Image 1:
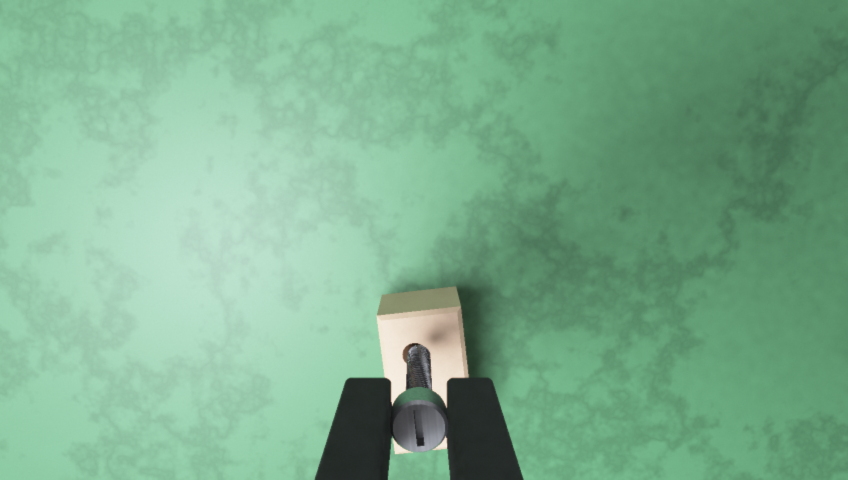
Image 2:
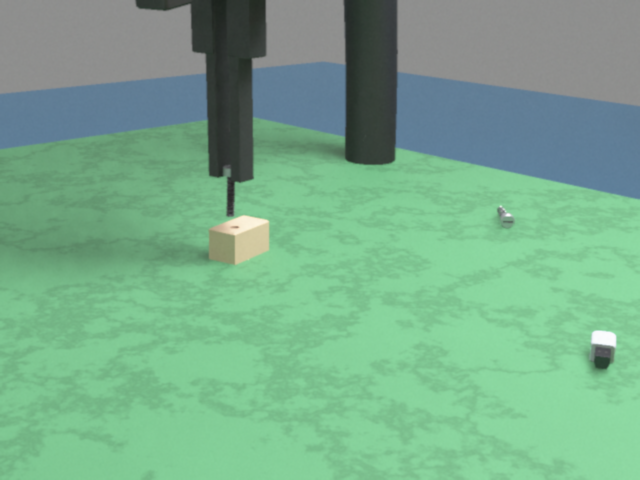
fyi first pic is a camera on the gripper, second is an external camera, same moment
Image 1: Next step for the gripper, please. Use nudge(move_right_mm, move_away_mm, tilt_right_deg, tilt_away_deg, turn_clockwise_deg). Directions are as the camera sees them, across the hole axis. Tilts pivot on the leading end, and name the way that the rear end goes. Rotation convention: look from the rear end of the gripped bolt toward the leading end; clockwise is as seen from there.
nudge(-1.1, 3.1, 0, -3, 0)
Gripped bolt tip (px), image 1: (418, 355)
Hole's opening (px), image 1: (414, 354)
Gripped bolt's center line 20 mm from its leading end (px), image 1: (418, 392)
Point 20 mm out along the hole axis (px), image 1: (414, 385)
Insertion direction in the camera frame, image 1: [0.00, -0.17, 0.99]
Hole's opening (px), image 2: (234, 227)
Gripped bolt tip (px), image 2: (230, 216)
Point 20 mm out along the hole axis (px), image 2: (234, 199)
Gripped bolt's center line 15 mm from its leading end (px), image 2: (230, 194)
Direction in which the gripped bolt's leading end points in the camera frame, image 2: [-0.04, 0.96, 0.26]
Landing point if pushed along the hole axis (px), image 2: (230, 227)
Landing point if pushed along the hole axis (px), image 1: (418, 343)
